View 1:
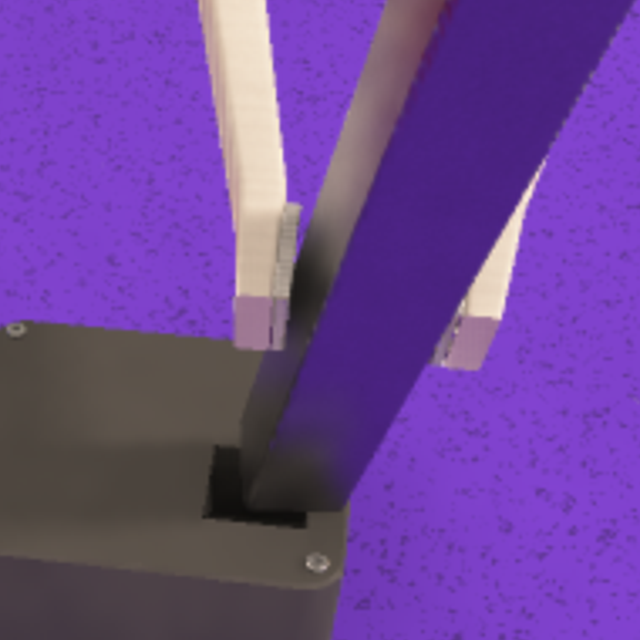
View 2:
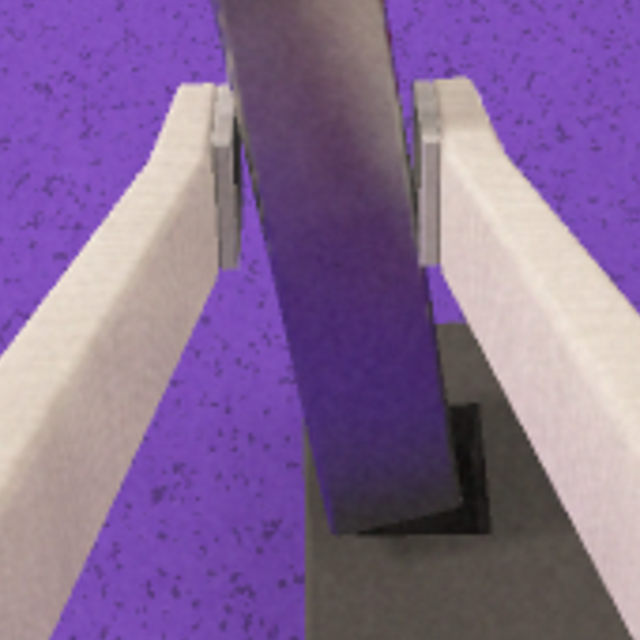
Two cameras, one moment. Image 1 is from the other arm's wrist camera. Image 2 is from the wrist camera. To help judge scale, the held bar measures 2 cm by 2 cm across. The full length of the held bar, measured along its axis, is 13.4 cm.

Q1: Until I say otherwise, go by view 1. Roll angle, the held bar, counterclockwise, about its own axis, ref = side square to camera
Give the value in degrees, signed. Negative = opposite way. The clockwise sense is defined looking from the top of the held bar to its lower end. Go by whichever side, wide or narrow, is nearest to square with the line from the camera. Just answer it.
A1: 24
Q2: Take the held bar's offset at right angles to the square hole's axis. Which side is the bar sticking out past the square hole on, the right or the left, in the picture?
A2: right
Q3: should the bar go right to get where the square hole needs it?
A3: no
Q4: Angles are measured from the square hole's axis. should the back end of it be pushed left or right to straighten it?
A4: left
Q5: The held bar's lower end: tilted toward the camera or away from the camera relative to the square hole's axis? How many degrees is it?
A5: Away, 19°
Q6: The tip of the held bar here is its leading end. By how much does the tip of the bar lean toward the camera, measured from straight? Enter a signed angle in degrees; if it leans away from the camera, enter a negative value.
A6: -19°
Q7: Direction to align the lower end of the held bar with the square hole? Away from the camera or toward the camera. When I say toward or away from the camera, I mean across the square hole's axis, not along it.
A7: Toward
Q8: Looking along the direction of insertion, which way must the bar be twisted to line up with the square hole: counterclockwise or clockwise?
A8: clockwise
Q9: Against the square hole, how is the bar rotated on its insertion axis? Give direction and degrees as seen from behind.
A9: Anticlockwise 10°
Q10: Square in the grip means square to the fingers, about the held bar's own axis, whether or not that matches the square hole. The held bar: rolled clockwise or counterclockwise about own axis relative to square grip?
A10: Counterclockwise
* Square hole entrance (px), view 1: [260, 486]
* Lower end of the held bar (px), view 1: [291, 463]
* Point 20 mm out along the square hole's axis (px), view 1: [268, 410]
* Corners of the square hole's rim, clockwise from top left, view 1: [214, 445], [315, 455], [307, 529], [202, 518]
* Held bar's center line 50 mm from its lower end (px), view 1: [352, 329]
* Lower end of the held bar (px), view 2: [384, 468]
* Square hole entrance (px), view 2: [419, 467]
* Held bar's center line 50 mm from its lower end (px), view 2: [335, 212]
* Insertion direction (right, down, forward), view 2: [0.03, 0.67, 0.74]
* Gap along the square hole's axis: 0.50 cm
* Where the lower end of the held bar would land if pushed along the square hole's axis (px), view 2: [383, 481]
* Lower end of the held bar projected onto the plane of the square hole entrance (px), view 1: [289, 482]
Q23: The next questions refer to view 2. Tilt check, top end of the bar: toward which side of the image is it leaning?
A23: Left
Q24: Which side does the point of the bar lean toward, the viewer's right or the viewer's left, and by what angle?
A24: The viewer's right, 10°
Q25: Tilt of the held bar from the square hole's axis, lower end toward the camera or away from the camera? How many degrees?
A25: Toward, 18°
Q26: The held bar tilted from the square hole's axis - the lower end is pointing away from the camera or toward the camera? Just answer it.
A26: Toward
